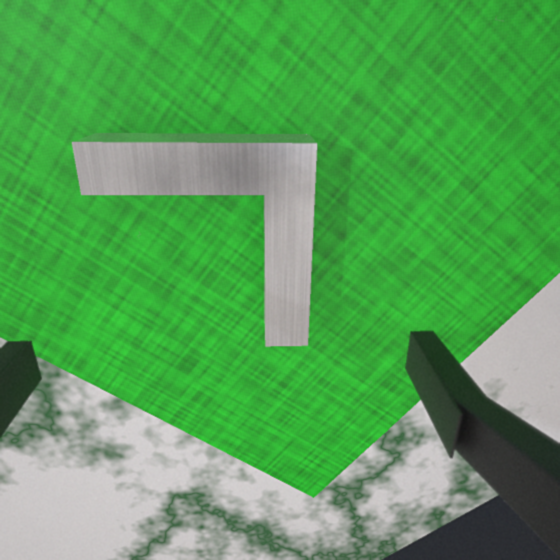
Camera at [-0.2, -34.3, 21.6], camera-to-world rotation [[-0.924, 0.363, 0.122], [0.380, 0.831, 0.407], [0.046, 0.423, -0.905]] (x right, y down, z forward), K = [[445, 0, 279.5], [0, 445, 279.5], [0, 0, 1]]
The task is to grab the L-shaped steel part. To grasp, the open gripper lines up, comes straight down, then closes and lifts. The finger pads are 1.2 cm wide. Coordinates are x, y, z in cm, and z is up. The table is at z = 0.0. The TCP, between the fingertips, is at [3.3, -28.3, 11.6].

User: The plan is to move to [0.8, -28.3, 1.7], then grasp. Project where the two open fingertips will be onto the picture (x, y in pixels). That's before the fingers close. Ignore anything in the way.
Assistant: [181, 213] and [395, 210]

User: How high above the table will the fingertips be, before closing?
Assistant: 1.7 cm

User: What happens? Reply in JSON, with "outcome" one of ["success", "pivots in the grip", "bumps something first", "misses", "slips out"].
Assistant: {"outcome": "success"}
